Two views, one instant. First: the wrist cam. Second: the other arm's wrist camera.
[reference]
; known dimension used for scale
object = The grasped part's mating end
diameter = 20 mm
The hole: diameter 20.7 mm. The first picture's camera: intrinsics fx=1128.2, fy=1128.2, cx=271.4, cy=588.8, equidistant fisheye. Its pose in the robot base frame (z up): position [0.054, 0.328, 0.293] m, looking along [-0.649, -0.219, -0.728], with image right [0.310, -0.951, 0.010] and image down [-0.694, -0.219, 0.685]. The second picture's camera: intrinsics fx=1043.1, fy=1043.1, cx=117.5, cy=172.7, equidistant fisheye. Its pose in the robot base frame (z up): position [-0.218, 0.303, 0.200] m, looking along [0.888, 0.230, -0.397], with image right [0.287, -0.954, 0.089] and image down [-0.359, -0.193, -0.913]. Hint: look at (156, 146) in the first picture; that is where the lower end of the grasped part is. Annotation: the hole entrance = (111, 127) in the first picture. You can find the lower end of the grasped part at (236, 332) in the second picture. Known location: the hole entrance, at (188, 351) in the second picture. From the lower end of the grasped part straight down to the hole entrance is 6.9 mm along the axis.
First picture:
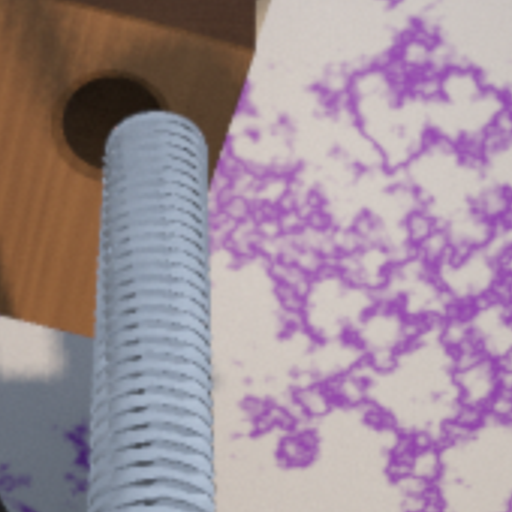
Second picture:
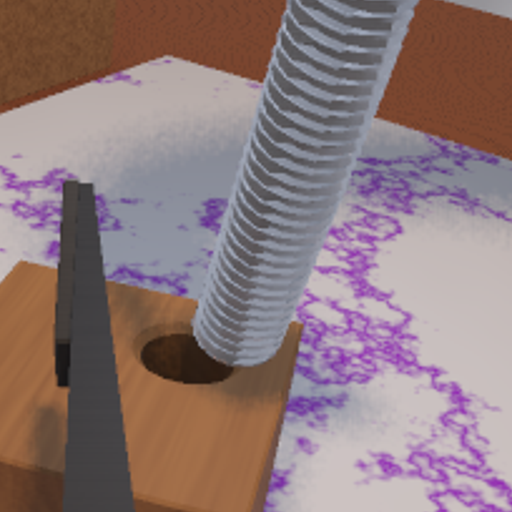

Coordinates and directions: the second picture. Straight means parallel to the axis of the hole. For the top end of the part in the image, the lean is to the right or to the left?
right
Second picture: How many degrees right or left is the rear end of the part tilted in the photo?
6° right.
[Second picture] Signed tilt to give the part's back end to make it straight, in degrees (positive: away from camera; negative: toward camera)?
+20°
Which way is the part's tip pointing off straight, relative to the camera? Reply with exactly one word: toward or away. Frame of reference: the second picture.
away
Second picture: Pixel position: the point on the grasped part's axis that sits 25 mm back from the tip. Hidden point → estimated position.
(264, 256)
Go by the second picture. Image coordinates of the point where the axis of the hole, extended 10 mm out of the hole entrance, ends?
(194, 312)
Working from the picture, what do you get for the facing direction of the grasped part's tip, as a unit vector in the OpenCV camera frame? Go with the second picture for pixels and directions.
[-0.13, 0.70, 0.70]
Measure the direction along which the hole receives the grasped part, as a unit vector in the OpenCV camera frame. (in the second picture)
[-0.09, 0.91, 0.40]
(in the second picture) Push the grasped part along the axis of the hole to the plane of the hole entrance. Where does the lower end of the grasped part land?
(232, 358)
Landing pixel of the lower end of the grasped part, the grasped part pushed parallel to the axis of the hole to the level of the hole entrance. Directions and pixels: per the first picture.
(159, 134)
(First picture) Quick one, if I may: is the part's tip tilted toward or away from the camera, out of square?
Toward
